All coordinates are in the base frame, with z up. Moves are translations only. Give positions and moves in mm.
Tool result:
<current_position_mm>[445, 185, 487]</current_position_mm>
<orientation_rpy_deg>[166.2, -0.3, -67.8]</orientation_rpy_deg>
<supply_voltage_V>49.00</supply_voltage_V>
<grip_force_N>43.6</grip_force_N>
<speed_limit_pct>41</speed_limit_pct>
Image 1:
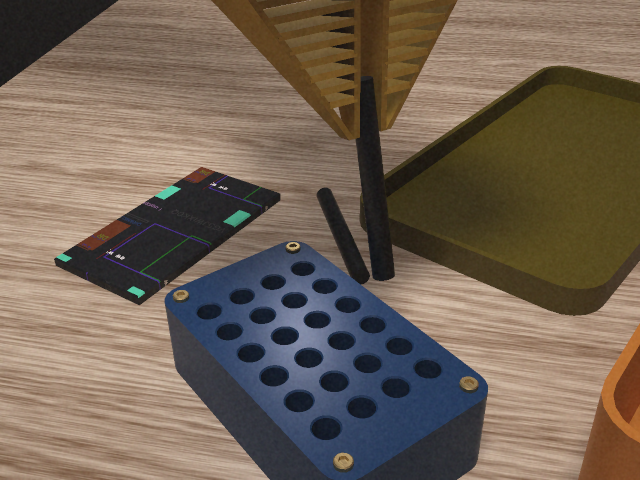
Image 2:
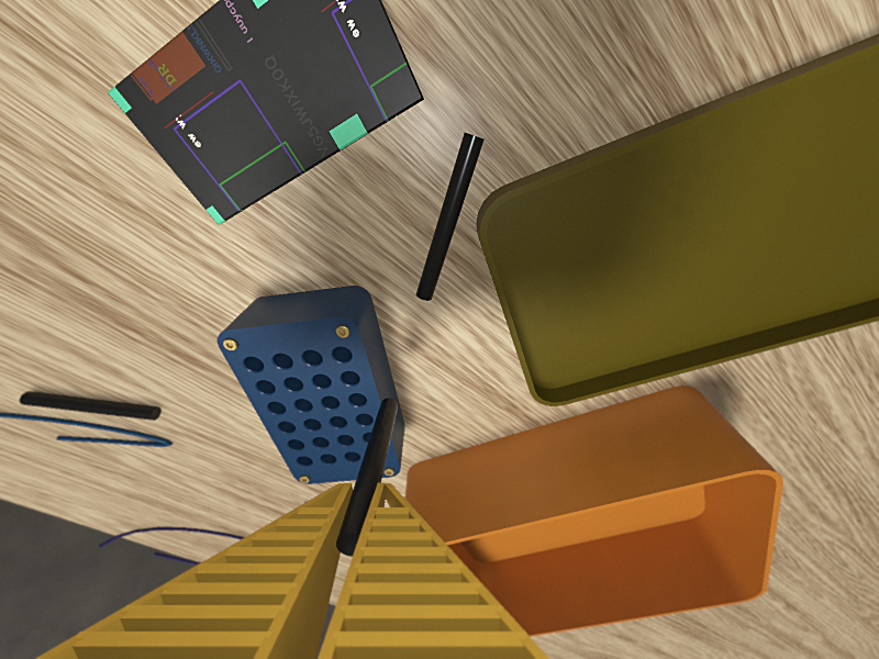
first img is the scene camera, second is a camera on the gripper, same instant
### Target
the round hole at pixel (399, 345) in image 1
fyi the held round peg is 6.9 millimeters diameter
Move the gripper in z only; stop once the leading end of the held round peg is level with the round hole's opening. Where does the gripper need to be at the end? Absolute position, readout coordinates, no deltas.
[445, 185, 483]

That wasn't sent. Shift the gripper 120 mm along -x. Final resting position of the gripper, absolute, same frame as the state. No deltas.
[325, 185, 487]
